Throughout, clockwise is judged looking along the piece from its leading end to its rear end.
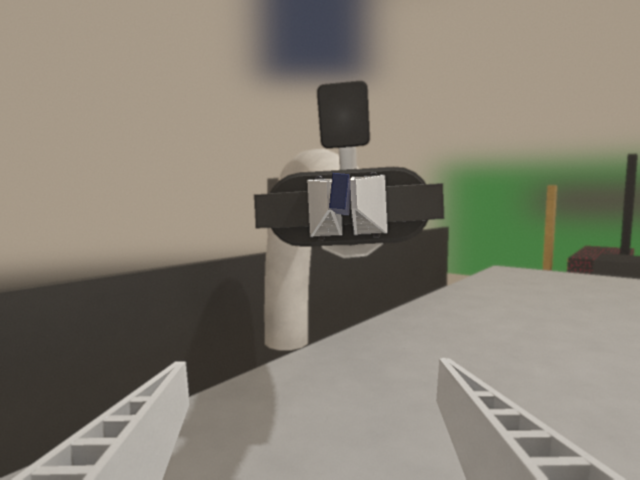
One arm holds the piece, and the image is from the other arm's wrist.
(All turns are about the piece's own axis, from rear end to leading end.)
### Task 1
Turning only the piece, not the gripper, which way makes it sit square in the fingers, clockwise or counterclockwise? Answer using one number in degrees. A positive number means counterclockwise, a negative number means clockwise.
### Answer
9
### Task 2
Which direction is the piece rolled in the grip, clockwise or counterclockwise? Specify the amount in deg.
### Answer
9° clockwise
